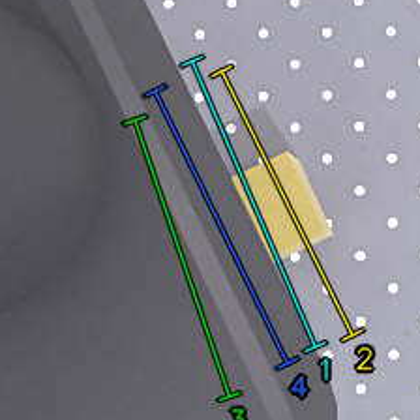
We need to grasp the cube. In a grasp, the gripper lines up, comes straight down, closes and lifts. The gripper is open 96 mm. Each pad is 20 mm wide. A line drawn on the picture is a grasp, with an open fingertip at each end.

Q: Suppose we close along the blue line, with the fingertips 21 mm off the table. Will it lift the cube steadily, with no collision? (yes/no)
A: yes
